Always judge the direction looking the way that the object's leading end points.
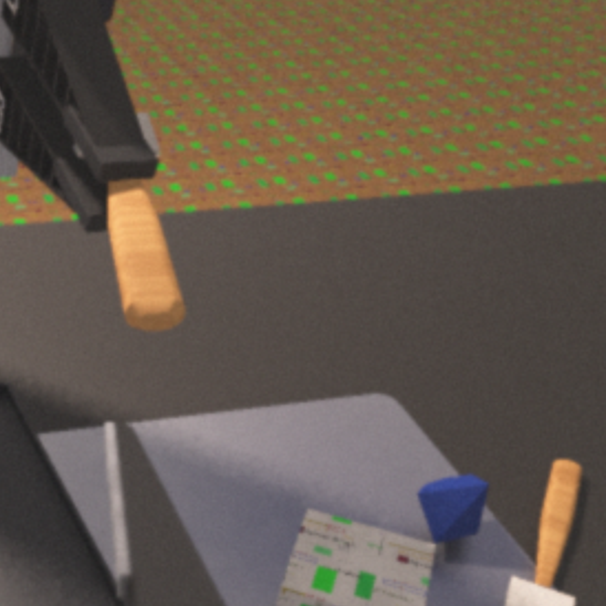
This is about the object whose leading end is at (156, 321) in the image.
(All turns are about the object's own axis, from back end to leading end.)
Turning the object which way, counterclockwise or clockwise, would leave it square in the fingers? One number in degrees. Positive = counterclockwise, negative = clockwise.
11
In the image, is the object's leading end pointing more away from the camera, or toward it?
Toward
